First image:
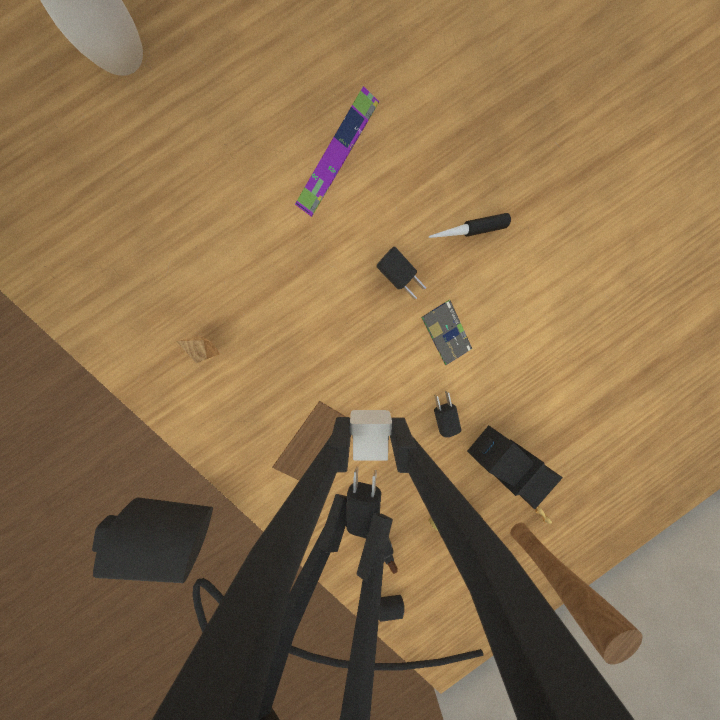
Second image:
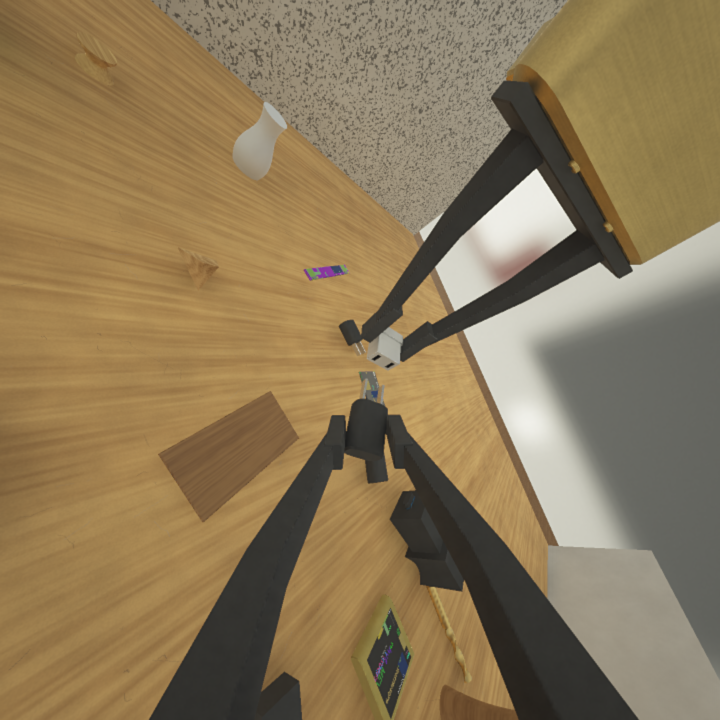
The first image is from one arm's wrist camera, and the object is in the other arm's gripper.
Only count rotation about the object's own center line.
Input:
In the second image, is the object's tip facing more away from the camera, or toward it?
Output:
Away
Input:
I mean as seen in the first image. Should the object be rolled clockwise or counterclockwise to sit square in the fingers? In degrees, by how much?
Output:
Clockwise, 22.9°
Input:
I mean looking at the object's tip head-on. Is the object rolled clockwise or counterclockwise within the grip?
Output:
Counterclockwise
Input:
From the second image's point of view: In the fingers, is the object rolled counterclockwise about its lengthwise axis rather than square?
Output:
No
